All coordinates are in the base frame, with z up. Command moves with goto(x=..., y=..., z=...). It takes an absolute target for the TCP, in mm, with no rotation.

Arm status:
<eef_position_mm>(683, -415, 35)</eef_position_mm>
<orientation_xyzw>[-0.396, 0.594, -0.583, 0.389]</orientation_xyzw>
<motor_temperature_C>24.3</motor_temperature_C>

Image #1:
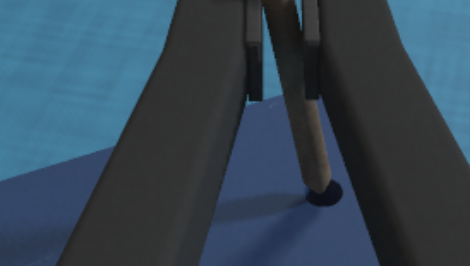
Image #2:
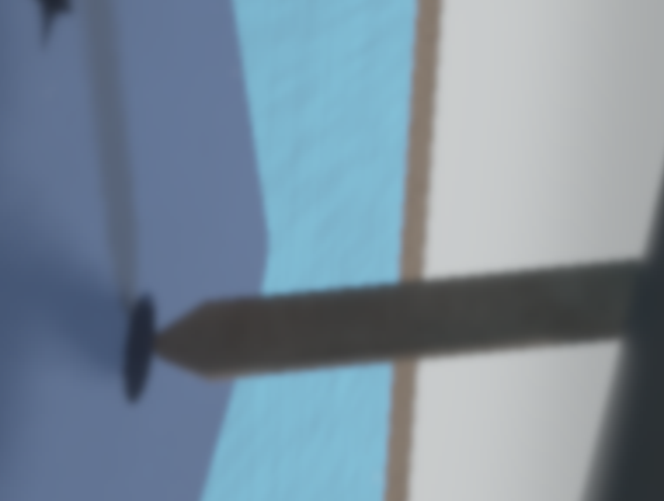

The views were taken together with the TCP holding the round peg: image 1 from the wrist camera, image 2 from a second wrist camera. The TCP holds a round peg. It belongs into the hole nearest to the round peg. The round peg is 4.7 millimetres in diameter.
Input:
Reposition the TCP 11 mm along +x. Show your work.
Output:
Now at (683, -415, 35)
Move by (11, 0, 0)
x: 683 + 11 = 694
y: -415 + 0 = -415
z: 35 + 0 = 35
Final answer: goto(x=694, y=-415, z=35)
